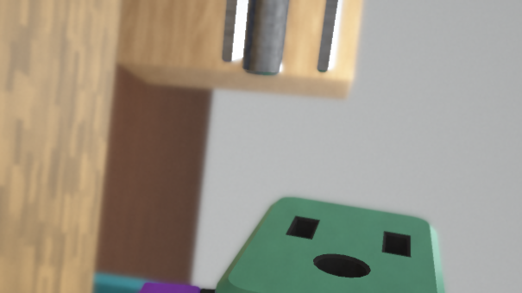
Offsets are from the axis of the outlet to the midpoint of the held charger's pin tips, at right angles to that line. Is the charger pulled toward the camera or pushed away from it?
pushed
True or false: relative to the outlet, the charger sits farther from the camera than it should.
True
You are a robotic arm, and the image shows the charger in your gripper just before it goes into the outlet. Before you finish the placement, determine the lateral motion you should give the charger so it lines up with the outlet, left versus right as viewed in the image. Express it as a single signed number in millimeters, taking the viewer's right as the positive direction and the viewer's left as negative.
+12.7 mm
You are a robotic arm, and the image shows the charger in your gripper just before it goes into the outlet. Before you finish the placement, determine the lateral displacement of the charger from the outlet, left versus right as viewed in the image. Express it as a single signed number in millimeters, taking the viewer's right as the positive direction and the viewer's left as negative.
-12.7 mm
